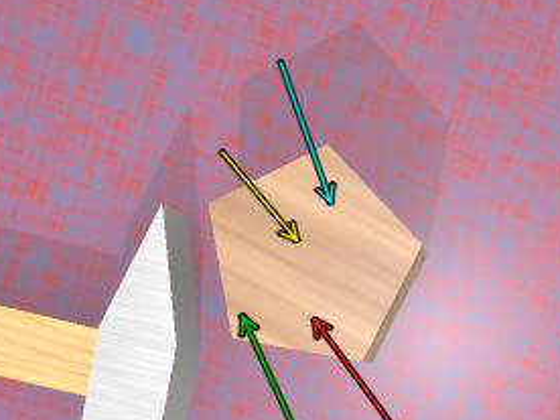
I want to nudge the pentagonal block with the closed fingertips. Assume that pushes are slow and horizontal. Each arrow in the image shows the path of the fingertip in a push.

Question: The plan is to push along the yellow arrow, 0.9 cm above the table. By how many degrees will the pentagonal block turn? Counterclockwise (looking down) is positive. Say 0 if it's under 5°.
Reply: 0
